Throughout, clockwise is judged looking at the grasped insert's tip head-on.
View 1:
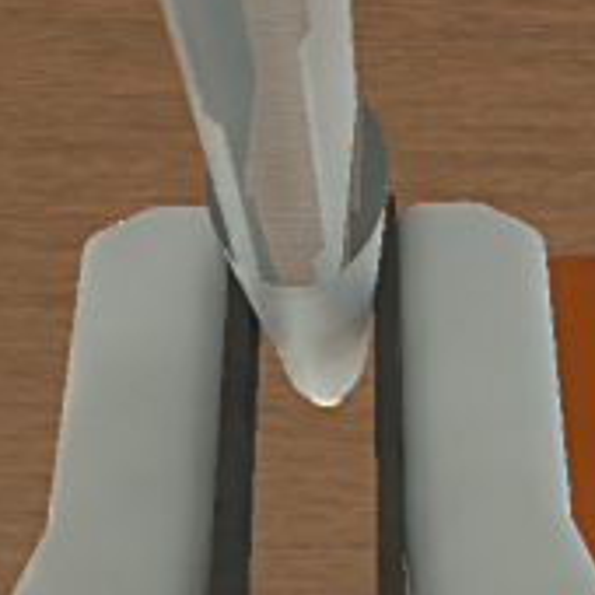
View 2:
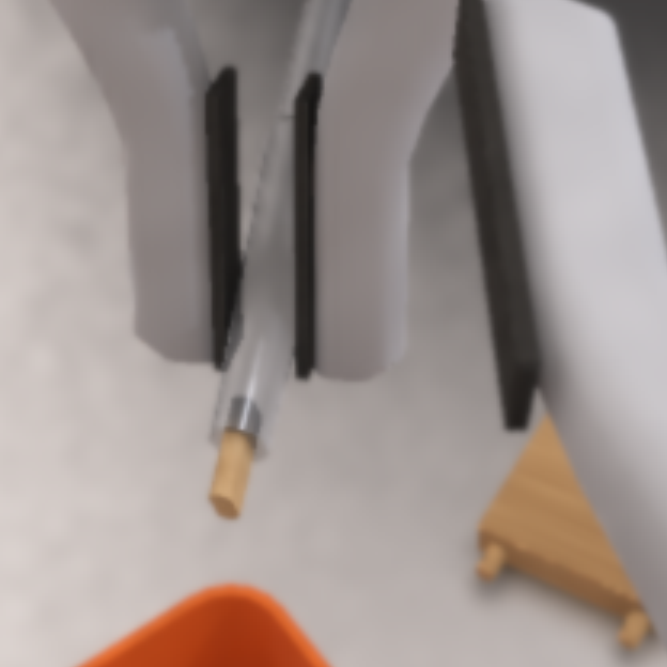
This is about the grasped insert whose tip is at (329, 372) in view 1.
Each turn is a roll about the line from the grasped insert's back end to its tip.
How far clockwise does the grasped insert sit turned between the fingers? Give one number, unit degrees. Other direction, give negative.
-6
